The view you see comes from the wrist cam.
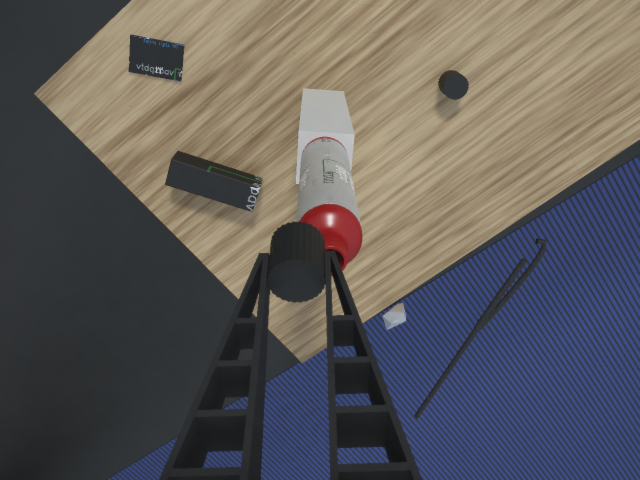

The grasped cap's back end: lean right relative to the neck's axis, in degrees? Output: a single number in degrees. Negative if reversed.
0
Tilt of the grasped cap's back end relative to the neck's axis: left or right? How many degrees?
0°
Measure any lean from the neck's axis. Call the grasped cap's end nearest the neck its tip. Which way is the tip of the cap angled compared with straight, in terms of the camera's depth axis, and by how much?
Toward the camera, 13°
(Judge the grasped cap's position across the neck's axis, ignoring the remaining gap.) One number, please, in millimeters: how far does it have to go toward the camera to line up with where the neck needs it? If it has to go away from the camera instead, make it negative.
-8.3 mm
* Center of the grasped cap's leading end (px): (297, 243)
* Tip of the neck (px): (330, 261)
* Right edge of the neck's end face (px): (347, 261)
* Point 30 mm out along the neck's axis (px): (333, 315)
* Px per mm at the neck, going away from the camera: 3.0
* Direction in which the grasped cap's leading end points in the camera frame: [-0.01, -0.61, 0.79]
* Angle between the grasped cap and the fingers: 7°
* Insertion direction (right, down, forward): [-0.02, -0.41, 0.91]
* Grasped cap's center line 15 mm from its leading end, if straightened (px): (296, 267)
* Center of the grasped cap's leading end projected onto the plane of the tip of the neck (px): (298, 236)
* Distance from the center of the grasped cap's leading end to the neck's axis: 12.6 mm
